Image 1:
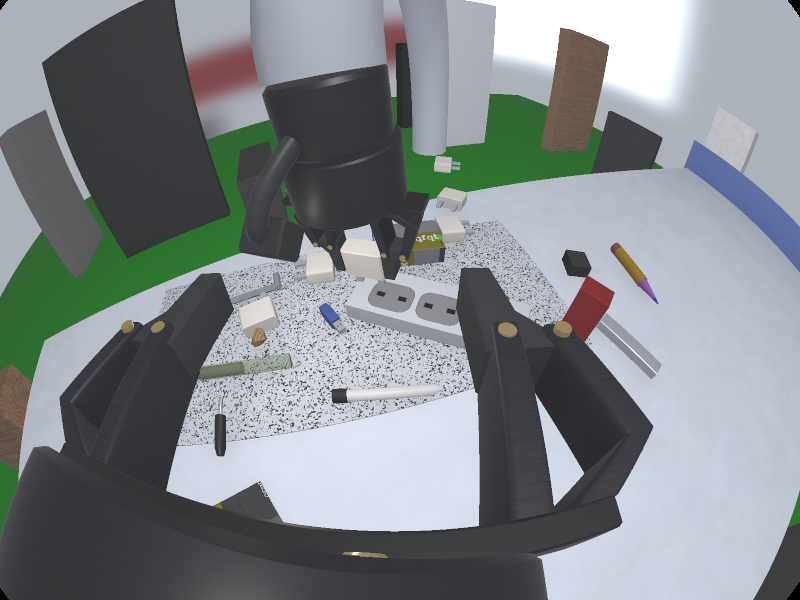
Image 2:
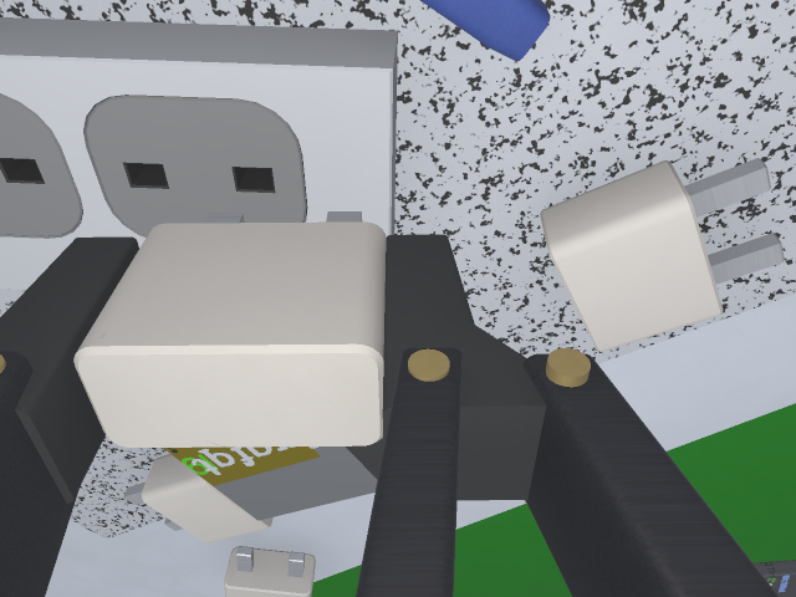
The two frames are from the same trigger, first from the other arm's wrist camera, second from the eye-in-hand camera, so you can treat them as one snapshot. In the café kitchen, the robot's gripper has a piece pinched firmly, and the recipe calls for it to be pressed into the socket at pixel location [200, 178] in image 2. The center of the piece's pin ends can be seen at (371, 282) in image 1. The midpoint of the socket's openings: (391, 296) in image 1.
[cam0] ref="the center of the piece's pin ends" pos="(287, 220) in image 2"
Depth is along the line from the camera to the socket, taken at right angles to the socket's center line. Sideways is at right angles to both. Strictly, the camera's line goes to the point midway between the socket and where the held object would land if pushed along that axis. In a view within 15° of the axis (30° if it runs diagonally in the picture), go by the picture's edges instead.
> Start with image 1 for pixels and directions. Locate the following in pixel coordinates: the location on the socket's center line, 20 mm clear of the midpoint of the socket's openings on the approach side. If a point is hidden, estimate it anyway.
(390, 281)
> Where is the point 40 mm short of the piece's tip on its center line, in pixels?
(364, 252)
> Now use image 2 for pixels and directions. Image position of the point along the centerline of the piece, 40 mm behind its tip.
(246, 367)
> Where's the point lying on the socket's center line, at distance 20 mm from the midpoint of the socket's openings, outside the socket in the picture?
(168, 237)
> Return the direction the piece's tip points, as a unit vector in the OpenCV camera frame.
[0.00, -0.60, 0.80]
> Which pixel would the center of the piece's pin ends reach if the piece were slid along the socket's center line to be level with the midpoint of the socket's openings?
(298, 183)
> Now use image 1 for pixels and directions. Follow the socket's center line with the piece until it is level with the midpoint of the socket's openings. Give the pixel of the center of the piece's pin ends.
(372, 291)
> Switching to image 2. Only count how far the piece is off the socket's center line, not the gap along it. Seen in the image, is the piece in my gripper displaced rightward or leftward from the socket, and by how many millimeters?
Rightward, 18 mm
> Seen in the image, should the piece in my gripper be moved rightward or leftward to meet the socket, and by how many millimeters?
Leftward, 18 mm
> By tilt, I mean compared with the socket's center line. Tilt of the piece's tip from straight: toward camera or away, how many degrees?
Away, 6°
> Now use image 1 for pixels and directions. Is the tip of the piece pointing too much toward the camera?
No
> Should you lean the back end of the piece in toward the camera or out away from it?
away
